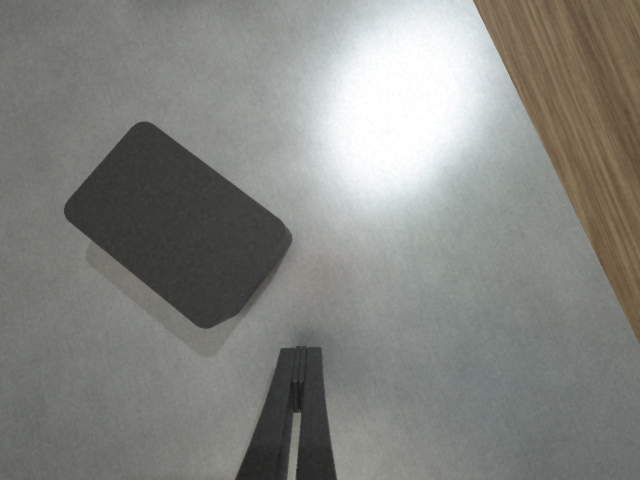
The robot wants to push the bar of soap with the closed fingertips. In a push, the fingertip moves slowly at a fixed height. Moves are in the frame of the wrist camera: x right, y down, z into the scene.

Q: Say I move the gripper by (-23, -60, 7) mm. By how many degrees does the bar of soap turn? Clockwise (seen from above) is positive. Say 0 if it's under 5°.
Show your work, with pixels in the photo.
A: The push goes from (302, 360) to (252, 219).
In the photo, it goes mostly up.
The center of mass is at (188, 225). Projected to the push's height, it's at (184, 223).
The push's line passes right of the center of mass.
Pushing up, right of the center of mass, turns it counterclockwise.
Answer: -24

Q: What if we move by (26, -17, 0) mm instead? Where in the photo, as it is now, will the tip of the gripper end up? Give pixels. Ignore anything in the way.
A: (363, 319)
